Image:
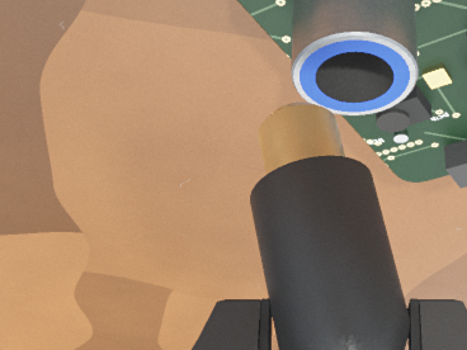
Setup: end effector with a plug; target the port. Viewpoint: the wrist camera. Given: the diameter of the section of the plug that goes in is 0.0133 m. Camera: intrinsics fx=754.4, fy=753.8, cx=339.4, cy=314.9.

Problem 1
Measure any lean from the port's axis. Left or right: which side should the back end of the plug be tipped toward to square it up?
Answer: Left

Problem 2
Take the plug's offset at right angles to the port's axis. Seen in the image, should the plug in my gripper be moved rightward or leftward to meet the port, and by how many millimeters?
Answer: Rightward, 10.2 mm

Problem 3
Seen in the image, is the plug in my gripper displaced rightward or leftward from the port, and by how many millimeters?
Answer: Leftward, 10.2 mm

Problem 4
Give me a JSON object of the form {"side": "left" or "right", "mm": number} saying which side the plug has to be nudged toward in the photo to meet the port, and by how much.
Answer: {"side": "right", "mm": 10.2}

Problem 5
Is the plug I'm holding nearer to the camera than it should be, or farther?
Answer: It's nearer than it should be.

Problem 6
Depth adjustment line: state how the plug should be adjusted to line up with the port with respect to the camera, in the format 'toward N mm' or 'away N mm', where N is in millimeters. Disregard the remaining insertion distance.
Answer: away 3.1 mm

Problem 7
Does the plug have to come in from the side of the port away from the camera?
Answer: No
